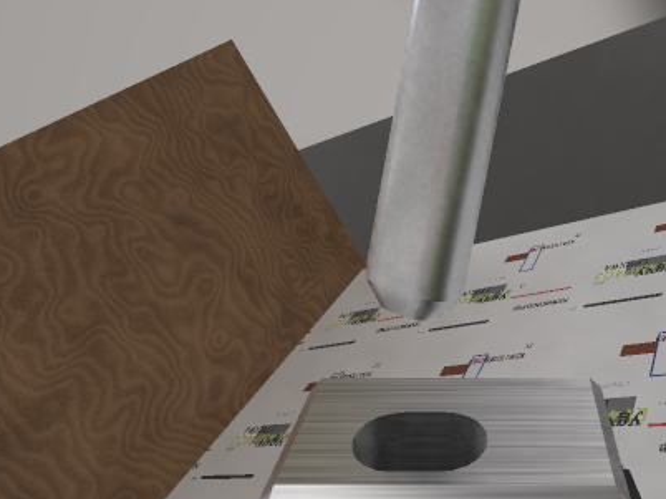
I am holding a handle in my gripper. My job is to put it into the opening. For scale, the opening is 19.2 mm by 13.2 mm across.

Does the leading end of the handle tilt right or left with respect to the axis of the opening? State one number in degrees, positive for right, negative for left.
-12.2
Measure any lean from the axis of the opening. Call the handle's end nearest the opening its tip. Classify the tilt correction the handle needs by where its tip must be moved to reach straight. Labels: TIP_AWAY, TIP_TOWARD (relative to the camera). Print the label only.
TIP_AWAY
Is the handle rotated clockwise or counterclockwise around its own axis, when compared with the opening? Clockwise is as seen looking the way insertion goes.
Clockwise
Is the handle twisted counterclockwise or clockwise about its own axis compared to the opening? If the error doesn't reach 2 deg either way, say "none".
Clockwise
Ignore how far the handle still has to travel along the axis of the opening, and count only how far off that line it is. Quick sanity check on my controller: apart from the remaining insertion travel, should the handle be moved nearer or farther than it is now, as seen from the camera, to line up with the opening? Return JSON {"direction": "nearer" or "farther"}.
{"direction": "nearer"}
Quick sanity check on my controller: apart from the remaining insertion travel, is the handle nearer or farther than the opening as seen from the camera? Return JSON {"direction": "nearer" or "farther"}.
{"direction": "farther"}
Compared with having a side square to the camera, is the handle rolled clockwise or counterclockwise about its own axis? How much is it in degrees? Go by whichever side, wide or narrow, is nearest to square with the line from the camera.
Clockwise, 31.1 deg
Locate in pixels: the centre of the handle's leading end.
[408, 310]
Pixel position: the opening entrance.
[420, 440]
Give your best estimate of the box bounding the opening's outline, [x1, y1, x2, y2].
[351, 412, 487, 471]
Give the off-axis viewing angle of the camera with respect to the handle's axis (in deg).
72.3 deg
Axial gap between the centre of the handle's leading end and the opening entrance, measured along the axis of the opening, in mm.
14.4 mm
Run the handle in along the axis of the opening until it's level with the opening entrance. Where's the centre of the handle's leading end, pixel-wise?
[411, 393]
